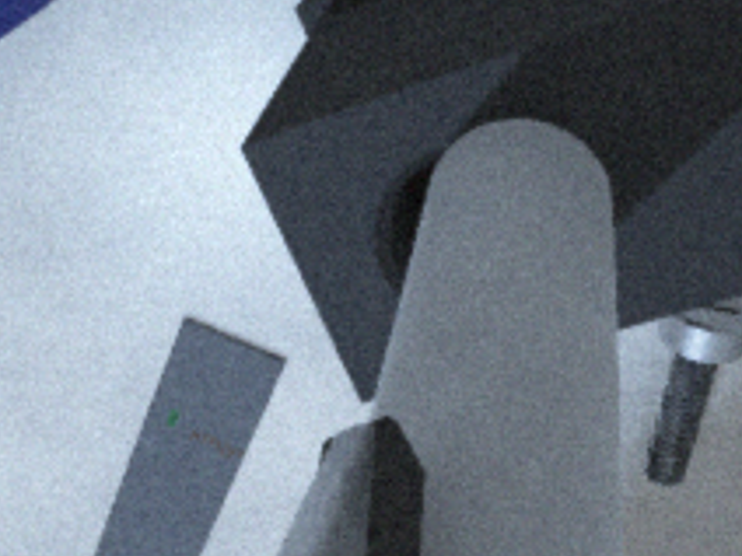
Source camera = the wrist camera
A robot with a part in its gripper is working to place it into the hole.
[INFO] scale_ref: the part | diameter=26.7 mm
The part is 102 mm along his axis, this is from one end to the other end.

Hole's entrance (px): (476, 240)
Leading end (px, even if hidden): (520, 202)
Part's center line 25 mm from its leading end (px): (512, 278)
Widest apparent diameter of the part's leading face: 165 px
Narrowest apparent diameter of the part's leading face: 149 px
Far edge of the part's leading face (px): (509, 275)
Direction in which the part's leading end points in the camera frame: [0.13, -0.55, 0.83]
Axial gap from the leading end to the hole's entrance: 2 mm
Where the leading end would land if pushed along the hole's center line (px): (521, 196)
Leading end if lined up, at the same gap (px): (475, 246)
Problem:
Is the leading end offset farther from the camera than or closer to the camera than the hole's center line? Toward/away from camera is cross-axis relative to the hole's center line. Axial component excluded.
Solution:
Closer
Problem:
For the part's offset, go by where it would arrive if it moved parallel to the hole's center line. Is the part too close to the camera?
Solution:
Yes.
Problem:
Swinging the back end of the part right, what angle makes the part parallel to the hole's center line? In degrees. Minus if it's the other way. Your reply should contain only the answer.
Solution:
0
